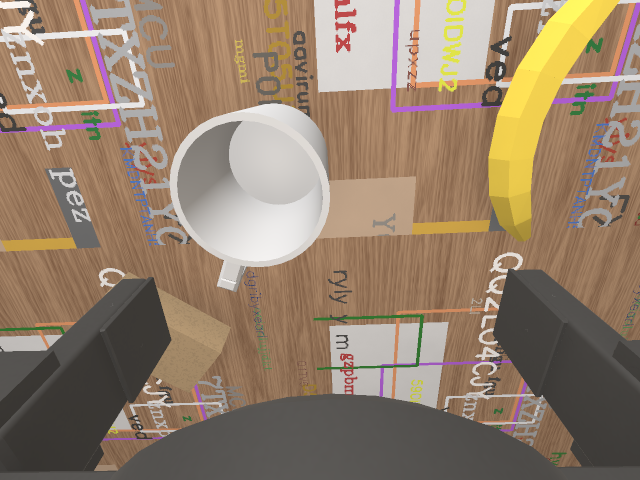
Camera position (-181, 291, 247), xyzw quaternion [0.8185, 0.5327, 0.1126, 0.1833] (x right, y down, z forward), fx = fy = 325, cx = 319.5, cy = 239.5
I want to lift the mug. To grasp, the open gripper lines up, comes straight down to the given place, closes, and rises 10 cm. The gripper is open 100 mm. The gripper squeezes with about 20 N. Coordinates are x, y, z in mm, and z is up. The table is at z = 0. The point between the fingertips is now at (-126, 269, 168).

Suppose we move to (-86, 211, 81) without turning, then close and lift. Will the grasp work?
No.
